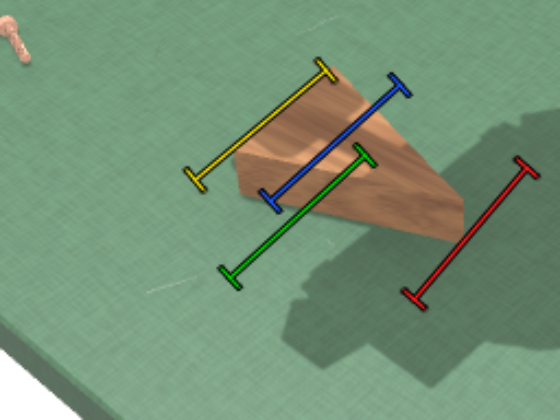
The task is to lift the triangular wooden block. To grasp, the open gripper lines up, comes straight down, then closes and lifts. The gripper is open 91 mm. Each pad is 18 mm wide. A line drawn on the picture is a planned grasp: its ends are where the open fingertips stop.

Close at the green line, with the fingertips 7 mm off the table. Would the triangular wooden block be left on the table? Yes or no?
Yes
